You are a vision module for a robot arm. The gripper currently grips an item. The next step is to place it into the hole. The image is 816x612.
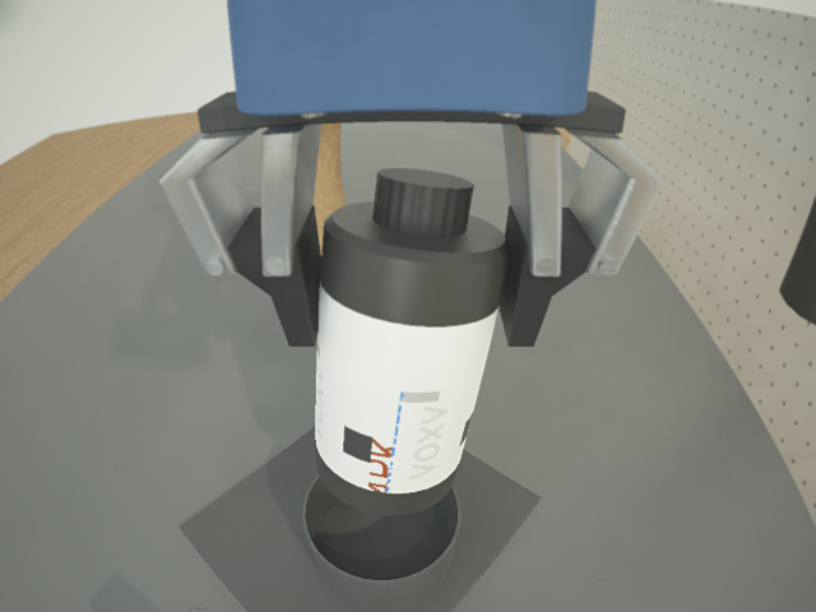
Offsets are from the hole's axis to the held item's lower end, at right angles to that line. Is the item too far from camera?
Yes
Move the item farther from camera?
No
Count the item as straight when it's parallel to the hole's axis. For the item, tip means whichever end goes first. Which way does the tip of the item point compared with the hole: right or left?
Left
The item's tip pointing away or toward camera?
toward
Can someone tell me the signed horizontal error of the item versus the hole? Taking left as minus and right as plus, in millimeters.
+2.3 mm
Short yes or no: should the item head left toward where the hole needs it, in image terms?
Yes
